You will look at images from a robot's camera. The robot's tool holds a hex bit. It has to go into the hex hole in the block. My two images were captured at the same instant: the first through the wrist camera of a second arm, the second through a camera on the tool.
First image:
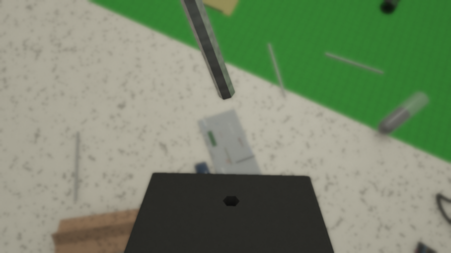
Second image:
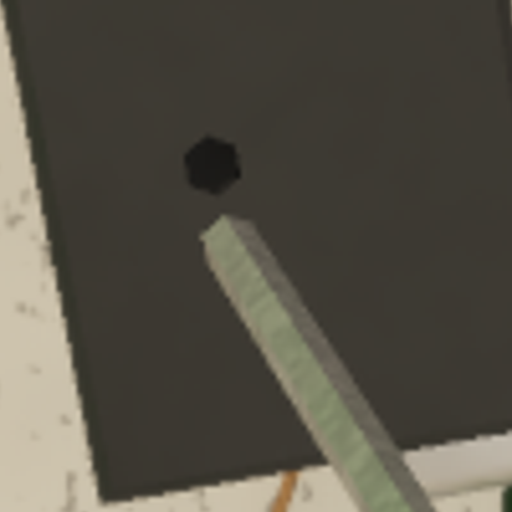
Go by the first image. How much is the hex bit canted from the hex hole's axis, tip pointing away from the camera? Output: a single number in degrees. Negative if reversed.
10

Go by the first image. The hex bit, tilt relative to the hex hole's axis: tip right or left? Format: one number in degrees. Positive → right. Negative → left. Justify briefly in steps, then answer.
Tip at (227, 95)
10 mm back along its center line: (210, 51)
If it were straight, that would be at (228, 45)
The difference has a component of 16.9 px left
At about 5.46 px/mm, that's 16.9 / 5.46 = 3.1 mm
Its rear end leans asin(3.1 / 10) = 18° that way, so its tip points right
Answer: 18

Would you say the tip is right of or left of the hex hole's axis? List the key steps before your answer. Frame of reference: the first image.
Tip at (227, 95), hex hole at (231, 200)
Gap along the axis ≈ 27.6 mm
Pushed straight in, it lands at (226, 200)
Its miss has a component of 4.8 px left
Scale that way ≈ 4.16 px/mm
Offset = 4.8 / 4.16 = 1.2 mm
Answer: left

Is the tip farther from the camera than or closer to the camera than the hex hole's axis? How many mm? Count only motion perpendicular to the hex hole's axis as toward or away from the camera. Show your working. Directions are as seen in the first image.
Tip at (227, 95), hex hole at (231, 200)
Gap along the axis ≈ 27.6 mm
Pushed straight in, it lands at (226, 200)
Its miss has a component of 0.1 px farther from the camera
Scale that way ≈ 2.84 px/mm
Offset = 0.1 / 2.84 = 0.0 mm
Answer: 0.0 mm
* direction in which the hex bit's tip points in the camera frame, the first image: [0.31, 0.74, 0.60]
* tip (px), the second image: (228, 240)
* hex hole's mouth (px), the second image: (212, 165)
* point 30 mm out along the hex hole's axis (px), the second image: (226, 226)
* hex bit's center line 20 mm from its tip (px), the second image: (321, 390)
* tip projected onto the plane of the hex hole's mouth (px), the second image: (214, 183)

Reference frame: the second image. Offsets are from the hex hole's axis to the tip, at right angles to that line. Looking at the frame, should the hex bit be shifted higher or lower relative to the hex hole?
Higher
